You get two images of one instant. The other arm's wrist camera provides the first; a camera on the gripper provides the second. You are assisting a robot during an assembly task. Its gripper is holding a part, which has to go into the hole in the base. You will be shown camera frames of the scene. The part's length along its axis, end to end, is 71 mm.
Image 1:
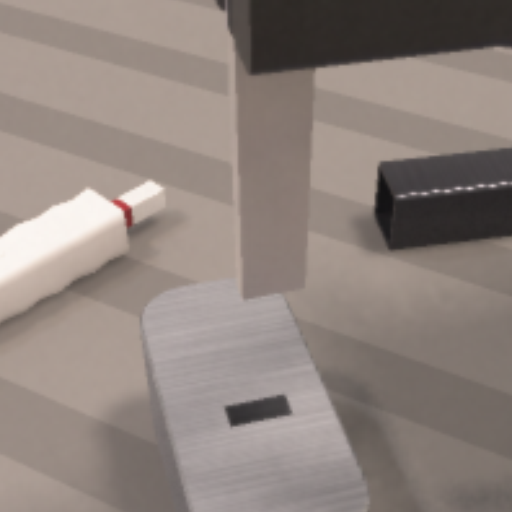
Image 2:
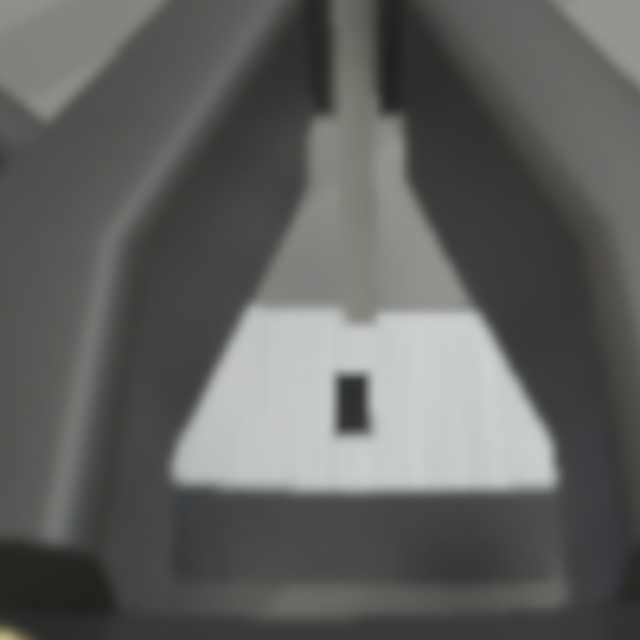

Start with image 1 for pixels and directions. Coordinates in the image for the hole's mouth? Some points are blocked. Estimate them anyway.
(258, 410)
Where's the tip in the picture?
(270, 289)
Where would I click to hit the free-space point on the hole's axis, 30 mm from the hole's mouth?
(256, 257)
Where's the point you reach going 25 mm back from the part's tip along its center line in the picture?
(271, 132)
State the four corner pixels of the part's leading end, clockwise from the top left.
(242, 289), (295, 279), (299, 289), (245, 299)
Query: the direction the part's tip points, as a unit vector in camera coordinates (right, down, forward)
[0.01, 0.59, 0.81]
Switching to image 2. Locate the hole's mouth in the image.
(352, 404)
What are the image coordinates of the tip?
(360, 296)
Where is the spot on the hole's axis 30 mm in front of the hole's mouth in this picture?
(371, 253)
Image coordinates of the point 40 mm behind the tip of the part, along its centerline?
(354, 22)
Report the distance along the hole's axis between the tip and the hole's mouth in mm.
24.8 mm
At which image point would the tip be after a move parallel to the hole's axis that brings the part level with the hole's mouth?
(345, 416)
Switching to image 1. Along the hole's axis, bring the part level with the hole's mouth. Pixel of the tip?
(270, 411)
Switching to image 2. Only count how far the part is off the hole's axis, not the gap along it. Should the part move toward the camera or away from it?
away
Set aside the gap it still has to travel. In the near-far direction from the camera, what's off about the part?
It's too near the camera.
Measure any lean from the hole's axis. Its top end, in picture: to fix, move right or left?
right
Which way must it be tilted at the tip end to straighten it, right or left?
left
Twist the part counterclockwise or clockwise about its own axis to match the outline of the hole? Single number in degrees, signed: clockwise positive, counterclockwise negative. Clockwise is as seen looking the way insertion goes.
0
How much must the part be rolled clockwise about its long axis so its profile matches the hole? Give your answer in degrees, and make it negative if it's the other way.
0
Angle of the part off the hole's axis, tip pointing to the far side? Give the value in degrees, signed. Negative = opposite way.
-1
